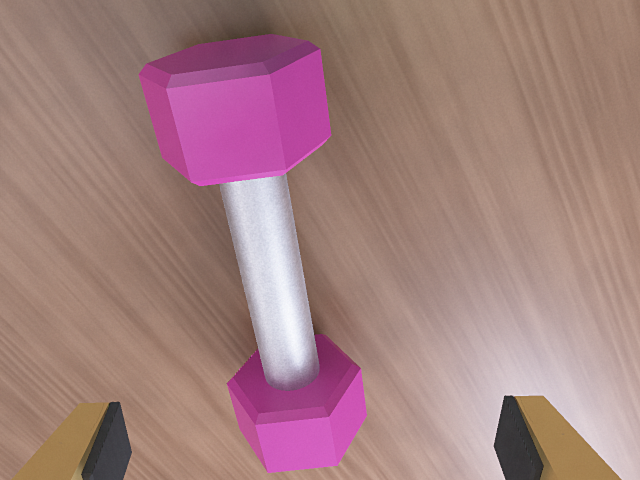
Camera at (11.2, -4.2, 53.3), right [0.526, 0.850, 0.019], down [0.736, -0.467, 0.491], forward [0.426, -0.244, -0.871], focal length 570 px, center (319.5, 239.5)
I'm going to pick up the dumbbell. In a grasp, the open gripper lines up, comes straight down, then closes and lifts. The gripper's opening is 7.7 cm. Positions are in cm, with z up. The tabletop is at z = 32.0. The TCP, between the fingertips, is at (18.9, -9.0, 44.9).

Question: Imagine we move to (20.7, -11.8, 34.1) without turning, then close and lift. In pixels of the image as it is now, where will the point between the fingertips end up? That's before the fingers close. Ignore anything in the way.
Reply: (274, 268)

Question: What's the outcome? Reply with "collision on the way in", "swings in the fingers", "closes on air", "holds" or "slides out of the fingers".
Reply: holds
